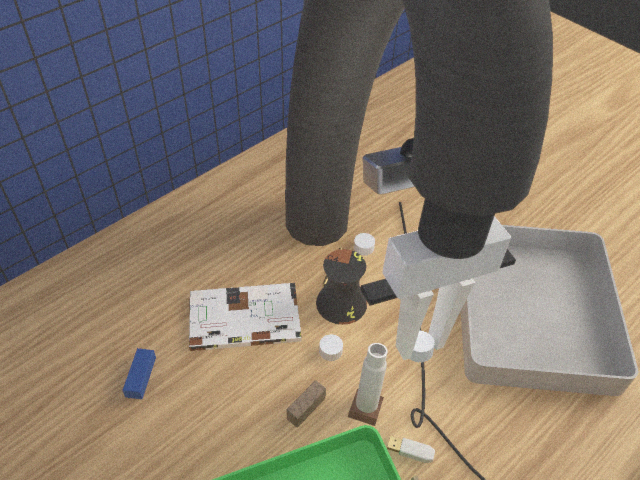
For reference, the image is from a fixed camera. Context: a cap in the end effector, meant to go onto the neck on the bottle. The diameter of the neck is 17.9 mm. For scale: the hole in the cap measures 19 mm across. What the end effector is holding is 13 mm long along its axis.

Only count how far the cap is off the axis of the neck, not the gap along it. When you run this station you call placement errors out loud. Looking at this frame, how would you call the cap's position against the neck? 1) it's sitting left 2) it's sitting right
2
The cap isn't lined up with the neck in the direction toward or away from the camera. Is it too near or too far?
Too near
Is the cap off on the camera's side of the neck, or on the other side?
the camera's side
